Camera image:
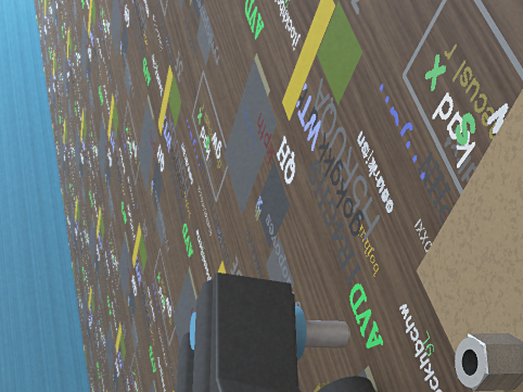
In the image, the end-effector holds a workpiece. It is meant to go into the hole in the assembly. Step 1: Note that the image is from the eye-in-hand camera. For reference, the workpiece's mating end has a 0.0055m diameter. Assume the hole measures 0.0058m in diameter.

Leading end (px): (346, 334)
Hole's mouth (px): (469, 362)
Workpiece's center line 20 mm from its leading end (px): (253, 332)
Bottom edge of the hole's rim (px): (470, 375)
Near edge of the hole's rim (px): (478, 362)
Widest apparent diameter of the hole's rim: 27 px
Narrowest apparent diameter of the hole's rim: 16 px
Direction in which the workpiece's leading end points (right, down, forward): [0.95, 0.02, 0.30]
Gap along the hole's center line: 2.95 cm
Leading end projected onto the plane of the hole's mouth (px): (468, 334)
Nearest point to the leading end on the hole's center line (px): (347, 364)
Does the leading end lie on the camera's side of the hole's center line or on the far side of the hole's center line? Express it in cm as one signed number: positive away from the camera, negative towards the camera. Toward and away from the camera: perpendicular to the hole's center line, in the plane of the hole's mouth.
0.03
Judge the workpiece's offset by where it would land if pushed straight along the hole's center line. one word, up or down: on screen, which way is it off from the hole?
up
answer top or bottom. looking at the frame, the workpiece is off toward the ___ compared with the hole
top
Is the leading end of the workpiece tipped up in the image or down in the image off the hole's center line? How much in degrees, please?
1° down
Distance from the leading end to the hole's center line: 0.62 cm
